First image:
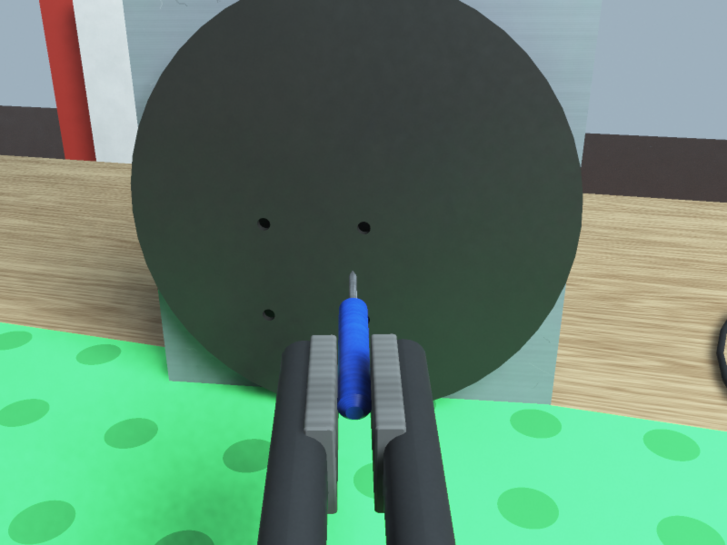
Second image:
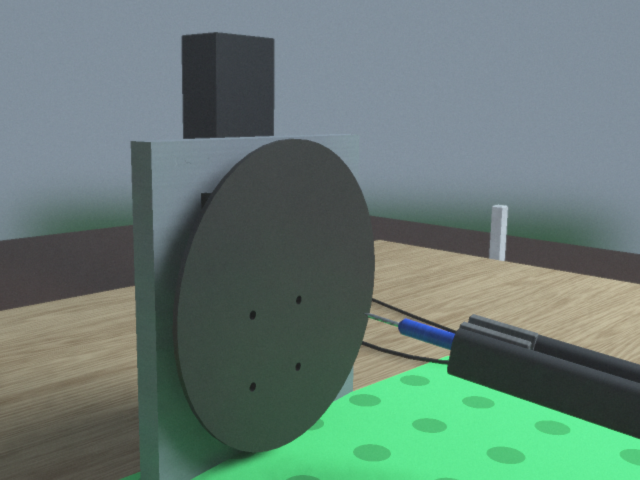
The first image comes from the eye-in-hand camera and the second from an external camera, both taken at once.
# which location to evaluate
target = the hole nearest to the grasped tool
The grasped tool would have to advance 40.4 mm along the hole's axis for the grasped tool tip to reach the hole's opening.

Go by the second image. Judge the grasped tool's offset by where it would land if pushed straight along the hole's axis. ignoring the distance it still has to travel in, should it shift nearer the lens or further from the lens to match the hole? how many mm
nearer the lens, 1 mm
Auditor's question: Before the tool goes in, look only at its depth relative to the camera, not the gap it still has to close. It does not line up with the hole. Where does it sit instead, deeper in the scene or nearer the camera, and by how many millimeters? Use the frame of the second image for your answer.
Deeper in the scene, 1 mm
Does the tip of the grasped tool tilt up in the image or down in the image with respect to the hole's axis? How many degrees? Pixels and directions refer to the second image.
5.7 degrees up
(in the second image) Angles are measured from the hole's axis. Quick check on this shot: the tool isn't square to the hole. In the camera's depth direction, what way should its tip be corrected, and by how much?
Away from the camera, 9.8°
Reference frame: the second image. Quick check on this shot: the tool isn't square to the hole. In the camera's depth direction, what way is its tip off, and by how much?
Toward the camera, 9.8°
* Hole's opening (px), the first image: (363, 228)
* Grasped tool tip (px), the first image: (352, 270)
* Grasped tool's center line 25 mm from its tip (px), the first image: (353, 316)
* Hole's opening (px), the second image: (298, 300)
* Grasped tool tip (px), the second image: (363, 313)
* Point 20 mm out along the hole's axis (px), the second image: (329, 306)
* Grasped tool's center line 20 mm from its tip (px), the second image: (400, 325)
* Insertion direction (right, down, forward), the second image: [-0.81, -0.12, 0.57]
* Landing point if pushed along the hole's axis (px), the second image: (299, 300)
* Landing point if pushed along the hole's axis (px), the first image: (366, 229)
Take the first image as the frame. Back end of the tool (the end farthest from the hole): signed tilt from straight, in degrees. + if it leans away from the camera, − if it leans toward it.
5.9°
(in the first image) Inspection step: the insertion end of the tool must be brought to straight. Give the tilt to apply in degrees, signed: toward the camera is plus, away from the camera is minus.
-5.9°
